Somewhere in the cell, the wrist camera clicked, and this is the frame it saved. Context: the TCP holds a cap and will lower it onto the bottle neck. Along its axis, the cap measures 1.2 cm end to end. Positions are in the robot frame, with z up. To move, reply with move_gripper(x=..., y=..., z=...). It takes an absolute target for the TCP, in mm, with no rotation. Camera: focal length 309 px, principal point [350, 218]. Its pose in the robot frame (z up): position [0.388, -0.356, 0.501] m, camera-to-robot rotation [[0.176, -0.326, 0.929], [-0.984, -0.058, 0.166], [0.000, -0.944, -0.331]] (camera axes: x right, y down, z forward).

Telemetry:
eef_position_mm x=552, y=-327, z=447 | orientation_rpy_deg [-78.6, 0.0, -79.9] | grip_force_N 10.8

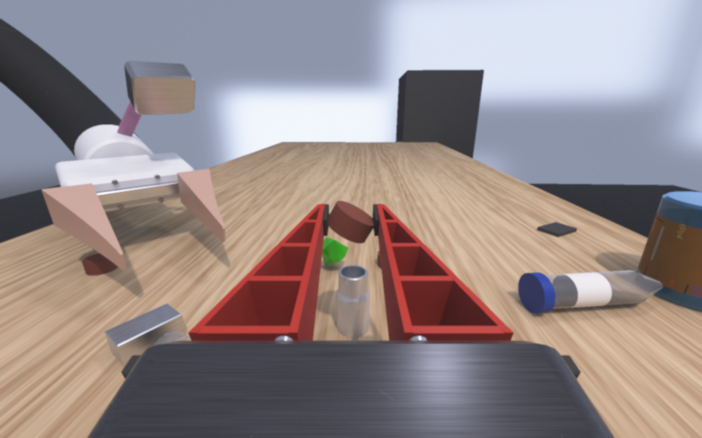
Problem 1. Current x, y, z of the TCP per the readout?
x=552, y=-327, z=447

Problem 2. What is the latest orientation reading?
[-78.6, 0.0, -79.9]
